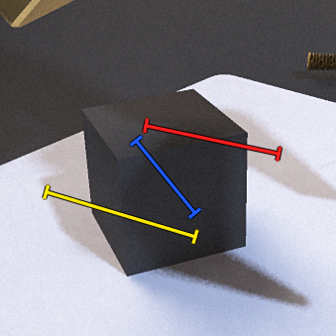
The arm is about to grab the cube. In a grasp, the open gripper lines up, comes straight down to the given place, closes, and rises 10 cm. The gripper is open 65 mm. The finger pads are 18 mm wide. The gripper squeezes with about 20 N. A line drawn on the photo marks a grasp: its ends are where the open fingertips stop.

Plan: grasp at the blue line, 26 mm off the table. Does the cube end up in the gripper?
Yes.
